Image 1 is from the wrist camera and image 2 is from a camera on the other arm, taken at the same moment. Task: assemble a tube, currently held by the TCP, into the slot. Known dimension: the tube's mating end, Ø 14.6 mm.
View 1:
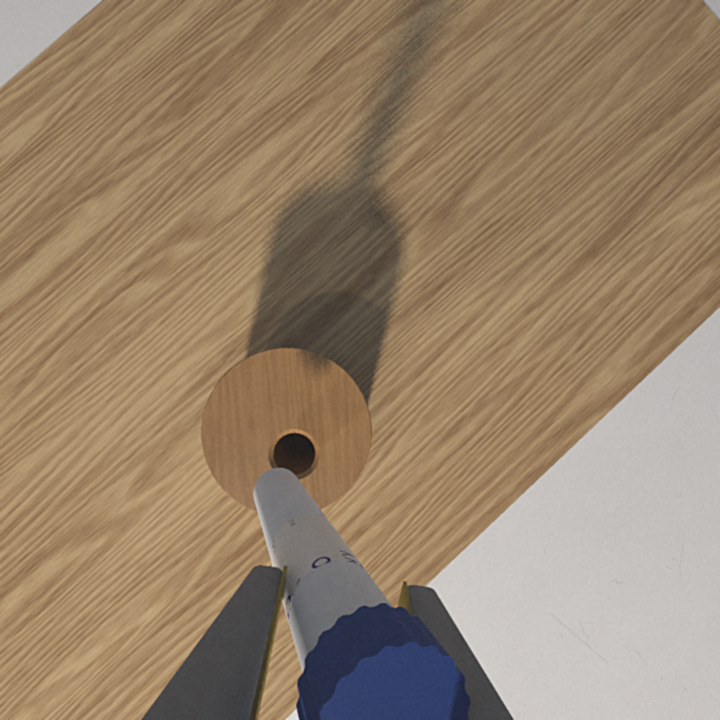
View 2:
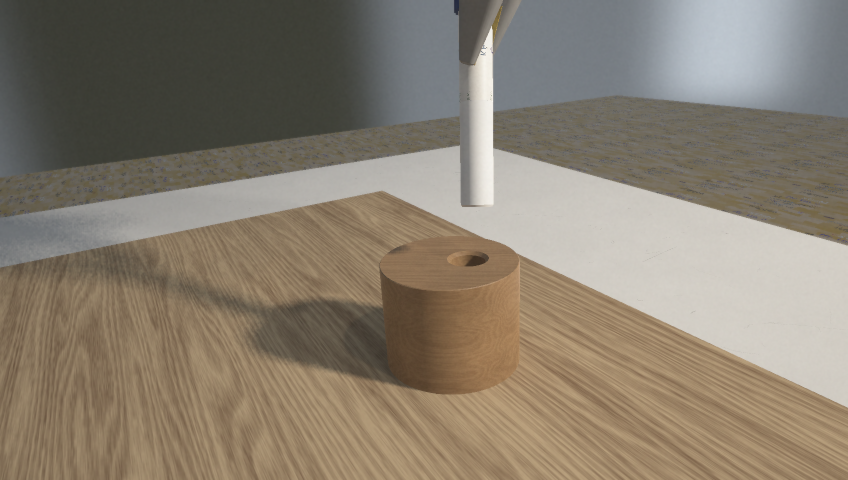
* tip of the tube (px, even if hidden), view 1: (276, 490)
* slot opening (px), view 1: (293, 454)
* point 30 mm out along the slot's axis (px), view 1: (283, 476)
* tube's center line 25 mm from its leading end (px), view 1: (289, 516)
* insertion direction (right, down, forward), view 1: [-0.04, 0.00, 1.00]
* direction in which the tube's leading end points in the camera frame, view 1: [-0.32, 0.02, 0.95]
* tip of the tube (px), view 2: (477, 206)
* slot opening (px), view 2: (467, 258)
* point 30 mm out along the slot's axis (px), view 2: (465, 196)
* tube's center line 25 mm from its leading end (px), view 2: (476, 150)
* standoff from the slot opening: 26.3 mm
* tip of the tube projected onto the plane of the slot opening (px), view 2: (478, 261)
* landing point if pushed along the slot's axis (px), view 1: (286, 468)
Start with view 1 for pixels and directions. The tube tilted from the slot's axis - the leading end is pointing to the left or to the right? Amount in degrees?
left, 16°
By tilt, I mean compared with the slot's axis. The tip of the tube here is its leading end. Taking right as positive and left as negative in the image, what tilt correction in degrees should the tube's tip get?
16°
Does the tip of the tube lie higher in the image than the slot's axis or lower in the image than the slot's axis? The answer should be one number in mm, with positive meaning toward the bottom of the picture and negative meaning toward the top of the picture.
5.4
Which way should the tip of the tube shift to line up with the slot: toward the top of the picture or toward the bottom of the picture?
up
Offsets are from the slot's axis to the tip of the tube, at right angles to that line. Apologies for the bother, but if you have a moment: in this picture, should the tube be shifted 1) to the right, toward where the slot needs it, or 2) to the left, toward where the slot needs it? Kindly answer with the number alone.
1
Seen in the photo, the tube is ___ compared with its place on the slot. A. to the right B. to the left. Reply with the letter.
B
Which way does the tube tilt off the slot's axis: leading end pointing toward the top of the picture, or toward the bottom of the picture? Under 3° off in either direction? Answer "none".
none
